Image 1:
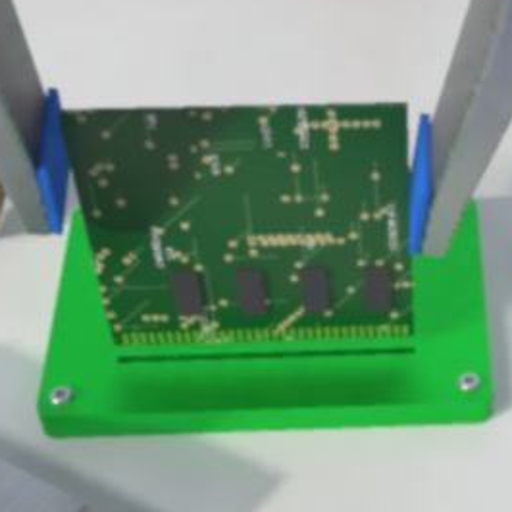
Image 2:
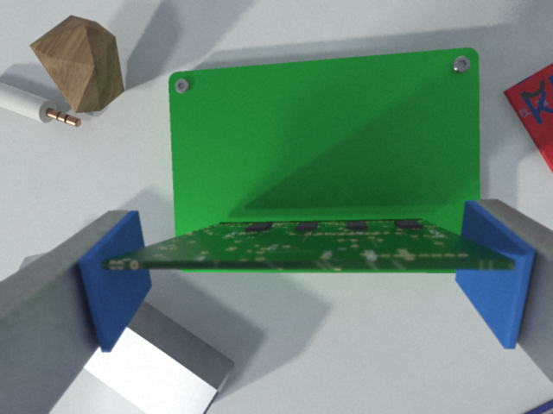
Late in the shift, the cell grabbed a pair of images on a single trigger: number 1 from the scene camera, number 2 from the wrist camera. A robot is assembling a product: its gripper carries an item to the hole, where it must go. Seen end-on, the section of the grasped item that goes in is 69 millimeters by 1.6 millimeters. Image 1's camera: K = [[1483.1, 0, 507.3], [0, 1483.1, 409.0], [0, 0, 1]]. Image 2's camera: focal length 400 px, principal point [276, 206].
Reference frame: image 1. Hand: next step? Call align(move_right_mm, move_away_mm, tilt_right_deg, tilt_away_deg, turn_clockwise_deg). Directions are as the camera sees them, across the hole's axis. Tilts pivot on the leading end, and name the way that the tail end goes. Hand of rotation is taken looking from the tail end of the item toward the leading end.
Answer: align(0.0, -0.1, 0, 0, 0)
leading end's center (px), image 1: [265, 338]
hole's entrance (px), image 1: [267, 354]
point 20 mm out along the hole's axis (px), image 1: [259, 293]
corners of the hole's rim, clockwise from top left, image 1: [122, 356], [411, 347], [411, 353], [121, 362]
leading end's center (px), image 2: [315, 224]
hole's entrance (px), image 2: [316, 223]
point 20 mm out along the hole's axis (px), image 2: [312, 229]
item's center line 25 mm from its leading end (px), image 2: [309, 234]
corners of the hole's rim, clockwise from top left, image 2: [221, 222], [419, 218], [419, 224], [221, 227]
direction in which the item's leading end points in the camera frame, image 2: [0.16, -0.06, 0.99]
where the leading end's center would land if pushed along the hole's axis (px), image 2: [316, 223]
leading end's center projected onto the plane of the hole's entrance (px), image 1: [267, 354]
